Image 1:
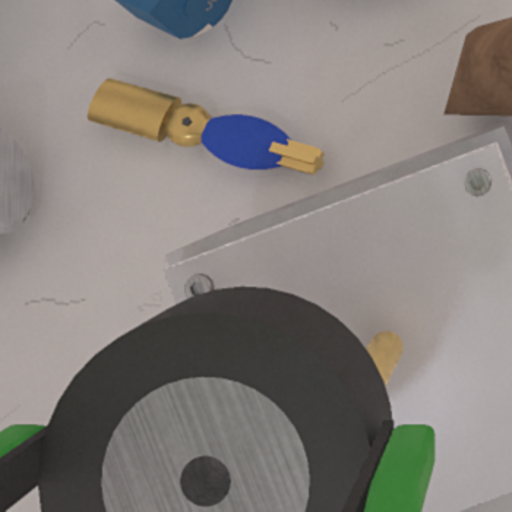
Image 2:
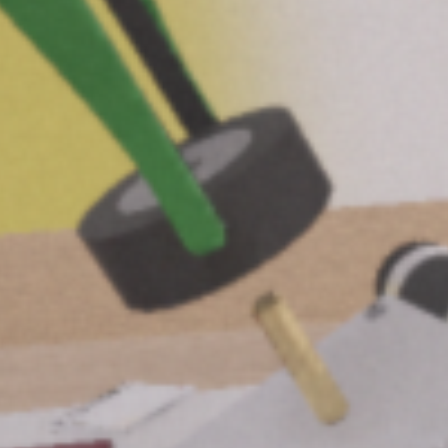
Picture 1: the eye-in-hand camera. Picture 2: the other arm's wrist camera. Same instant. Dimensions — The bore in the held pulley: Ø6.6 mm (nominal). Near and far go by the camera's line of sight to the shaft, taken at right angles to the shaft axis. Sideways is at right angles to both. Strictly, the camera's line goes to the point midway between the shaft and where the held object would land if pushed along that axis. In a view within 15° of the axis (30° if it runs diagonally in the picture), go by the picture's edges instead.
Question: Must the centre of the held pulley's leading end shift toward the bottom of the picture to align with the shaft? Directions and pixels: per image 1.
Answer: No

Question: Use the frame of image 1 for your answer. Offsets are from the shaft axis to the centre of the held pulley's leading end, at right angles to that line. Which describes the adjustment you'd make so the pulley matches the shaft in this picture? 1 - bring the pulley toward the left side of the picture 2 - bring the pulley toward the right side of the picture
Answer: 2

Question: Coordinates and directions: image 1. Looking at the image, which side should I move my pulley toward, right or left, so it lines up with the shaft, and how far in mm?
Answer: Right, 15 mm

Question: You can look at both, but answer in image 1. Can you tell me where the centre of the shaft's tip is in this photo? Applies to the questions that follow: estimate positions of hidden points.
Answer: (357, 396)

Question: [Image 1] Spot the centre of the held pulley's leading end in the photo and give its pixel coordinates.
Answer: (247, 432)

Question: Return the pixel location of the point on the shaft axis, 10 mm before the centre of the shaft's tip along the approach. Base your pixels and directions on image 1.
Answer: (343, 420)

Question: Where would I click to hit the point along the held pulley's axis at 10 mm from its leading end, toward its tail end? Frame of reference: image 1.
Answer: (223, 460)

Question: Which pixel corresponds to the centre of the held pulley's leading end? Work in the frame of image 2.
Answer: (230, 243)

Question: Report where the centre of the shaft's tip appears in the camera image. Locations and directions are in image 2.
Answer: (263, 298)

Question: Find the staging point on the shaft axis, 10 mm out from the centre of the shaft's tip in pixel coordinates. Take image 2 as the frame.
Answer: (235, 253)

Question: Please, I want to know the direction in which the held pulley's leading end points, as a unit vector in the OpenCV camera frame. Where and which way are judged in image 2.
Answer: [0.42, 0.84, 0.35]

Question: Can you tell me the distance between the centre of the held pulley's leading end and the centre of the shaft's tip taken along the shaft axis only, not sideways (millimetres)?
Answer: 7 mm

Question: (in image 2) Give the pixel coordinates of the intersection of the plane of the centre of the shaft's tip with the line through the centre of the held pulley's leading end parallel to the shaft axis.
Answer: (250, 274)

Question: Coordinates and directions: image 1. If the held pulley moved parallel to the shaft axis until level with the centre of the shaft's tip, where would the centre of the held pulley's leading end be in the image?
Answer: (262, 414)

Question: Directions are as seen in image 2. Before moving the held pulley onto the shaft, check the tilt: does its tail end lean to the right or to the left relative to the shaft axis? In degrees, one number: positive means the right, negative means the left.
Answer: 0
